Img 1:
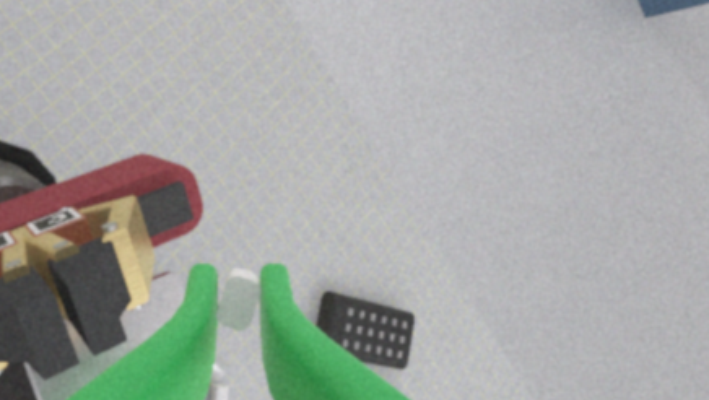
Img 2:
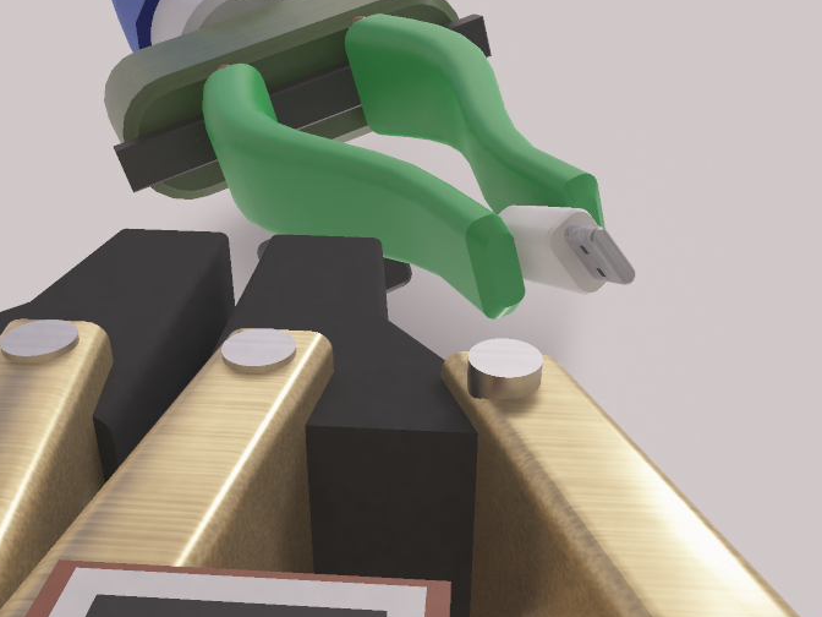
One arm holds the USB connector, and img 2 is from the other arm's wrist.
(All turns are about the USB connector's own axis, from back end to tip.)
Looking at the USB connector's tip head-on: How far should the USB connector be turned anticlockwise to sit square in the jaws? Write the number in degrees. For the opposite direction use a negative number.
-18

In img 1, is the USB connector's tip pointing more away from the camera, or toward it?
away
